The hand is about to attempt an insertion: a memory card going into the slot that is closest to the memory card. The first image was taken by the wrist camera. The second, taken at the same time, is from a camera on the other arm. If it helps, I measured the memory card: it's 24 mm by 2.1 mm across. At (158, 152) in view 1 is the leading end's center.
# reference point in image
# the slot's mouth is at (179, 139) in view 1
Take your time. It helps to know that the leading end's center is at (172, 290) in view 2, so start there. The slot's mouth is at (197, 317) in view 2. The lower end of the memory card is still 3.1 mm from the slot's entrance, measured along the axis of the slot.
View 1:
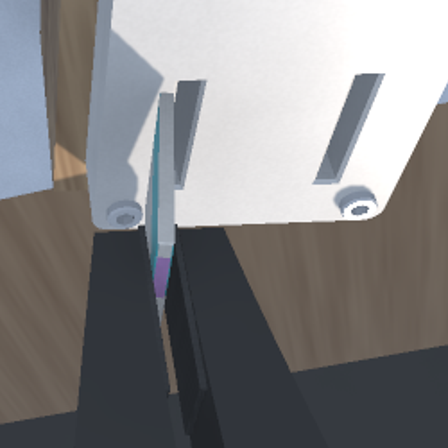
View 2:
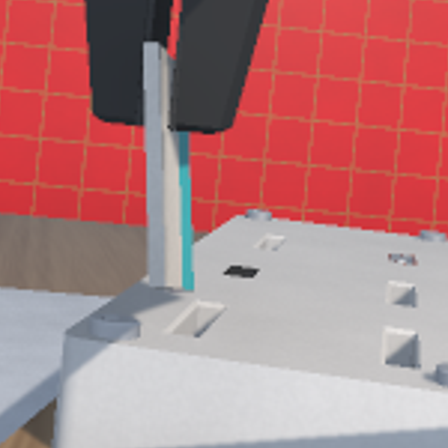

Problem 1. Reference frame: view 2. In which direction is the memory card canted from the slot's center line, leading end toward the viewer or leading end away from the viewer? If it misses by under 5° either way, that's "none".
toward
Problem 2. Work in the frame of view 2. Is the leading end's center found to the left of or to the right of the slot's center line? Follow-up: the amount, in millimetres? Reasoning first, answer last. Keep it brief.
Leading end at (172, 290), slot at (197, 317)
Gap along the axis ≈ 3.1 mm
Pushed straight in, it lands at (170, 312)
Its miss has a component of 27.4 px to the left
Scale that way ≈ 7.41 px/mm
Offset = 27.4 / 7.41 = 3.7 mm
Answer: left, 3.7 mm
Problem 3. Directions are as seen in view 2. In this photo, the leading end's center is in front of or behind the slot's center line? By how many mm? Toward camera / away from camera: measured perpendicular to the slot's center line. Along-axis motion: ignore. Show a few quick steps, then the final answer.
View 2: leading end at (172, 290), slot at (197, 317)
View 1: leading end at (158, 152), slot at (179, 139)
Let g be the gap along the axis, d the offset away from view 2's camera, and s the offset to the right in view 2
s ≈ -3.7 mm
In view 2 it looks 3.2 mm out along the axis: 0.98 g + 0.18 d = 3.2
In view 1 it looks 1.4 mm out along the axis: 0.77 g - 0.64 d + 0.07 s = 1.4
Solving: g = 3.1 mm, d = 1.1 mm
Answer: behind, 1.1 mm
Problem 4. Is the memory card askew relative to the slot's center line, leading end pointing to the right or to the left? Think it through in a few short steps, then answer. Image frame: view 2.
Leading end at (172, 290)
30 mm back along its center line: (166, 72)
If it were straight, that would be at (195, 70)
The difference has a component of 29.5 px to the left
At about 7.21 px/mm, that's 29.5 / 7.21 = 4.1 mm
Its rear end leans asin(4.1 / 30) = 8° that way, so its leading end points to the right
Answer: right
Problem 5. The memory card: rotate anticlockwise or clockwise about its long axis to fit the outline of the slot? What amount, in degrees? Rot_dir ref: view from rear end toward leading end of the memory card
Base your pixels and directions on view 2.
0°
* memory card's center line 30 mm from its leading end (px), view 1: (156, 294)
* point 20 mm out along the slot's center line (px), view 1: (199, 240)
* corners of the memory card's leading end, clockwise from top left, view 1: (160, 91), (174, 92), (157, 207), (145, 206)
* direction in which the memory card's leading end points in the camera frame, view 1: [0.13, -0.68, 0.72]
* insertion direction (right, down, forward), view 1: [-0.03, -0.79, 0.61]
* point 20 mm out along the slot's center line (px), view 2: (213, 169)
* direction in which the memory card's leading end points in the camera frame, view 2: [0.02, 0.98, -0.22]
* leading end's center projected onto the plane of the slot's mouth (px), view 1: (156, 138)
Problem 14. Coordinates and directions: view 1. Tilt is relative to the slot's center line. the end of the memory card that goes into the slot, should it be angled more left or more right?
left
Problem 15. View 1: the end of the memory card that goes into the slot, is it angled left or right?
right
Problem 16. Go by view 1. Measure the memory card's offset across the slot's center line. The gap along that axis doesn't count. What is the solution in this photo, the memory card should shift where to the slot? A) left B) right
B
